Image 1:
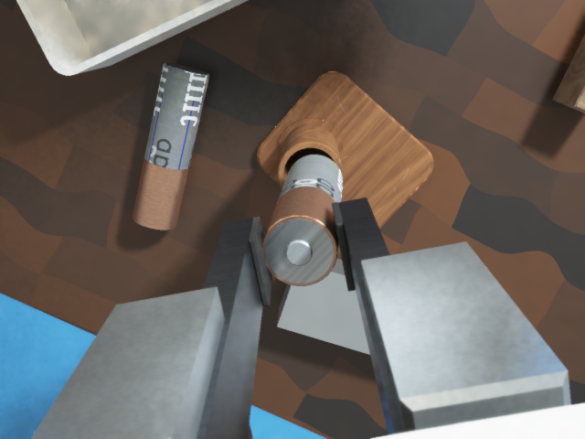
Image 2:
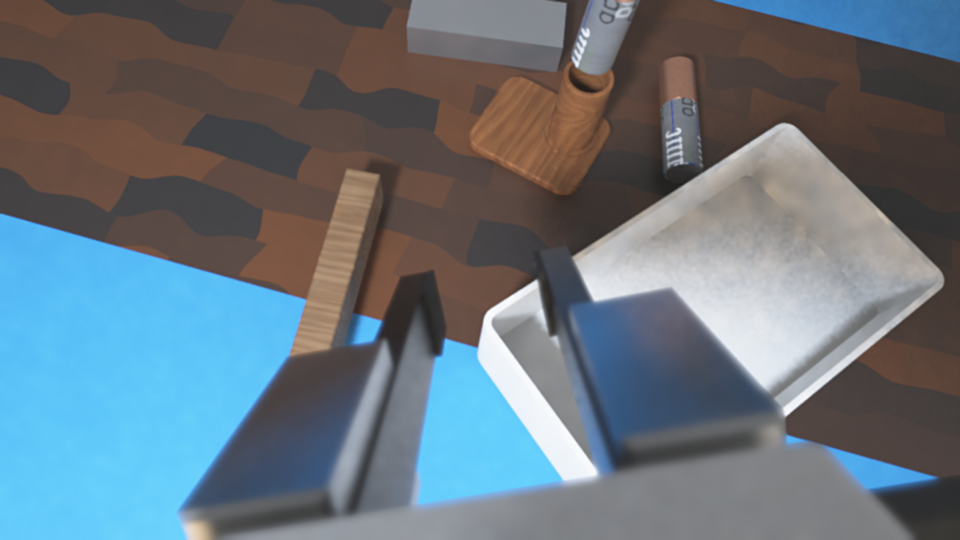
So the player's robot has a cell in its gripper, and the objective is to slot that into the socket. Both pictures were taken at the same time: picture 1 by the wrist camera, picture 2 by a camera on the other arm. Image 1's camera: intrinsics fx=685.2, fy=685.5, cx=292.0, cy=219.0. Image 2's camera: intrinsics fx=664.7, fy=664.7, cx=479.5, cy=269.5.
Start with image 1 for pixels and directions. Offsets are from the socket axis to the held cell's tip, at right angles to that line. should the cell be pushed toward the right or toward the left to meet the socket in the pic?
toward the left

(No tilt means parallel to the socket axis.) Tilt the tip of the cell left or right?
Left

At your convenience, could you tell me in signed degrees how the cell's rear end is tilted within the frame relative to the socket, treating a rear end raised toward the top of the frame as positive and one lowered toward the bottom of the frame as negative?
-2°
